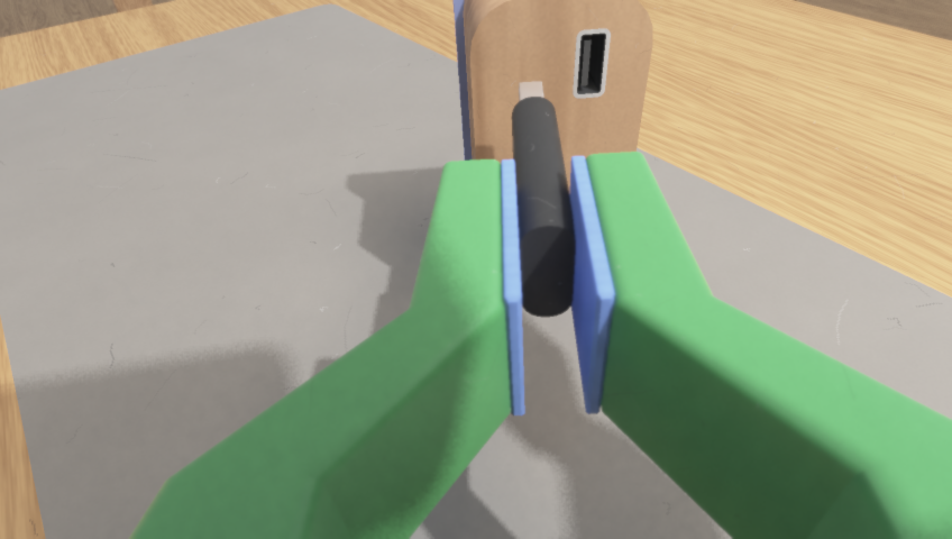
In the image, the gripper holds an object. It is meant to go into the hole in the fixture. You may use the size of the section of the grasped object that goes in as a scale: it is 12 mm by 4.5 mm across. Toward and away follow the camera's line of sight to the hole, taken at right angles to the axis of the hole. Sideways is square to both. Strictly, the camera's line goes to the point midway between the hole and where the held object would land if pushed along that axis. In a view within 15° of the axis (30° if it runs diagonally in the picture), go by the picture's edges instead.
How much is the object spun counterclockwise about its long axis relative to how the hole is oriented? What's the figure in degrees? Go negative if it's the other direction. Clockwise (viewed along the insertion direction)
1
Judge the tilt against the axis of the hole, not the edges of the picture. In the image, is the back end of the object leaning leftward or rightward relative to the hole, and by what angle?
Leftward, 5°
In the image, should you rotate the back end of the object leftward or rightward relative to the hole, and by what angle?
Rightward, 5°
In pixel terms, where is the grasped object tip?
[530, 110]
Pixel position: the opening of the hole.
[591, 64]
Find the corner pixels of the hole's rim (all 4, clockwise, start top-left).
[581, 34], [606, 32], [600, 92], [576, 94]
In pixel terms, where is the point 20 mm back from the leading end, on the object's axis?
[536, 164]
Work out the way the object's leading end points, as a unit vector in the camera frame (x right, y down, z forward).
[0.02, -0.68, 0.74]
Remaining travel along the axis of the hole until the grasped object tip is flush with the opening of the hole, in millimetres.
10 mm
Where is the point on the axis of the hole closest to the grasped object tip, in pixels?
[601, 84]
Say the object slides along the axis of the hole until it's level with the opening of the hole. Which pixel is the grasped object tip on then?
[524, 89]
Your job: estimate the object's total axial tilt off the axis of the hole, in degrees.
5
